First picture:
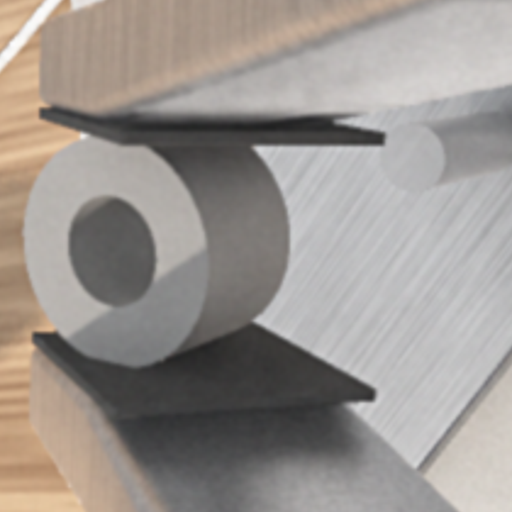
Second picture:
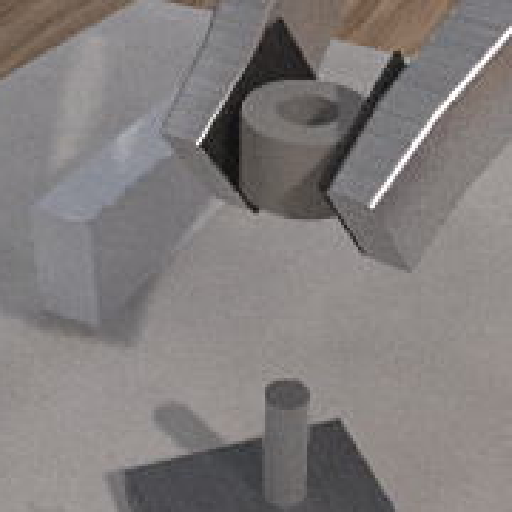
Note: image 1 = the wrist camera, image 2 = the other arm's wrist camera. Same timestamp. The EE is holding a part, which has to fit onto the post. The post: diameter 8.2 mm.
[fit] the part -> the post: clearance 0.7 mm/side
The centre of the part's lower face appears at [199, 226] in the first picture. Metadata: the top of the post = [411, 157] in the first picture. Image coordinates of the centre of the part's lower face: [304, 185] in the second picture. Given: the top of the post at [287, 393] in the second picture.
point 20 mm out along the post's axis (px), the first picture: [332, 173]
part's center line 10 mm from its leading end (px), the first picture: [133, 244]
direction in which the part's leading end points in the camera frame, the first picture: [0.61, -0.06, 0.79]
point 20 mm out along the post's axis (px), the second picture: [289, 303]
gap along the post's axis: 44.4 mm
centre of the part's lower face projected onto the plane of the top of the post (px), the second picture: [296, 403]
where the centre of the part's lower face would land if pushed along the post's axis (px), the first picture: [403, 180]
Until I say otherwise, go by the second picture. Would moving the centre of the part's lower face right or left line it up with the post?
left
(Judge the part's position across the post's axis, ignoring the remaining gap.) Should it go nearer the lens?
No
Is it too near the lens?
Yes
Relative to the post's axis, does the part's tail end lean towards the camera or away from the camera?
towards
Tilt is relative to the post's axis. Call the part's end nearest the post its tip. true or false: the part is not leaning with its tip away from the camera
false
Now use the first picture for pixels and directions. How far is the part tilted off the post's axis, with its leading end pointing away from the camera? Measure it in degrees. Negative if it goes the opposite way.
-2
